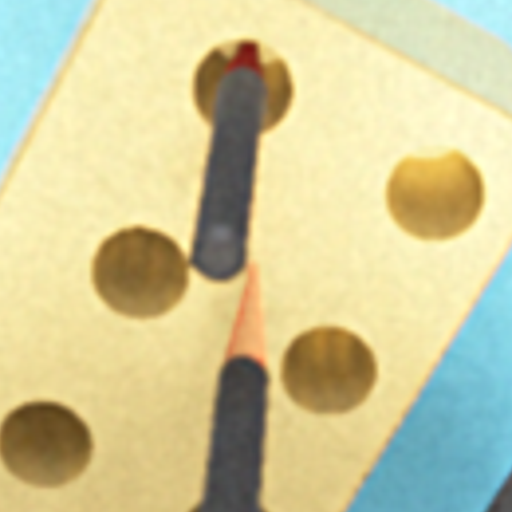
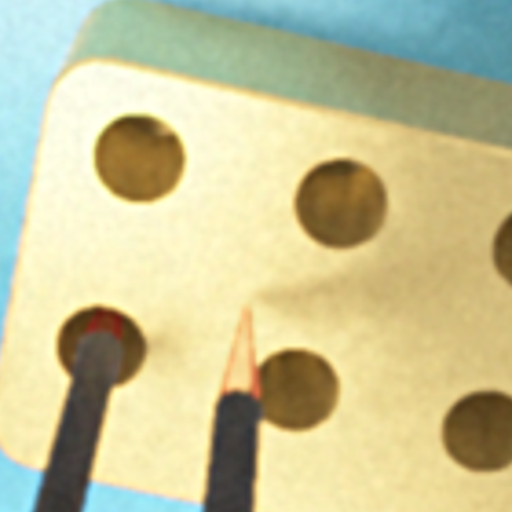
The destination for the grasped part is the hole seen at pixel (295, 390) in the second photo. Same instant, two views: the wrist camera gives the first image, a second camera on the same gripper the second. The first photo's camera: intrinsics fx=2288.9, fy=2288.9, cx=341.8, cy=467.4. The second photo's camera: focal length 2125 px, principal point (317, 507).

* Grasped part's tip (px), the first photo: (255, 265)
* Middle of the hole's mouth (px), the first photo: (140, 273)
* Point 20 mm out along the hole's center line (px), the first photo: (126, 334)
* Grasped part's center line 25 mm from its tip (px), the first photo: (247, 344)
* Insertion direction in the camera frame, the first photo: [0.00, -0.42, 0.91]
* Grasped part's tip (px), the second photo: (246, 306)
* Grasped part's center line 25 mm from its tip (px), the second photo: (240, 379)
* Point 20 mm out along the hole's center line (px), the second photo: (293, 450)
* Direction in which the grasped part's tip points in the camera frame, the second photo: [0.00, -0.42, 0.91]
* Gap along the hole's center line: 3.5 mm
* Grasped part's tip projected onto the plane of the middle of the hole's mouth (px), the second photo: (247, 297)
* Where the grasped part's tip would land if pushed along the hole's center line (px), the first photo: (256, 255)
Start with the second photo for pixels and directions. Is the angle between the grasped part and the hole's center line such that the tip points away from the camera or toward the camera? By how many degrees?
0.0°
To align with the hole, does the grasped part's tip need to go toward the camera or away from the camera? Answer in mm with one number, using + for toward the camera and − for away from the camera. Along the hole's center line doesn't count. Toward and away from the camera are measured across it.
-12.3
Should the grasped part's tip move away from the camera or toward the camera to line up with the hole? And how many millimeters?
12.3 mm away
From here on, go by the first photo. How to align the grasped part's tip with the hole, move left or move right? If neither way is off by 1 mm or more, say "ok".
Left
